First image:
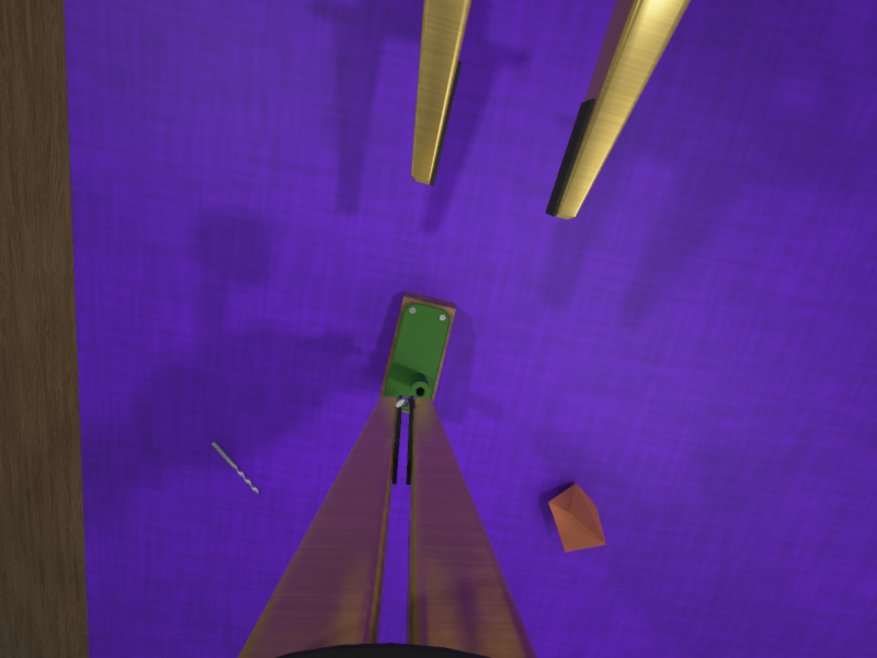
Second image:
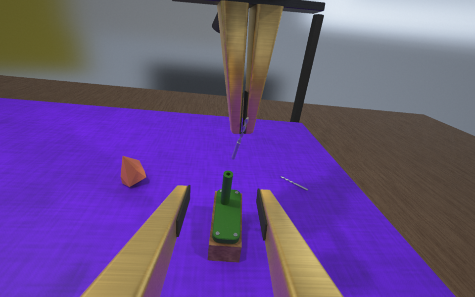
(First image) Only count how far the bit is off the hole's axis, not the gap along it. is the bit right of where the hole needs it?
no
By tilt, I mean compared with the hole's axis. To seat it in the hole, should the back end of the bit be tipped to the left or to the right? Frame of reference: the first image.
right
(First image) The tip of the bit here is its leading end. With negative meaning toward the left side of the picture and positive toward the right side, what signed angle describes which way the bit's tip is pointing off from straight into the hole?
+6°
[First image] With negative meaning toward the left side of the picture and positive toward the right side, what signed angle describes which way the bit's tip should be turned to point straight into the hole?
-6°
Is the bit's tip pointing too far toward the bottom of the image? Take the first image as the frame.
Yes
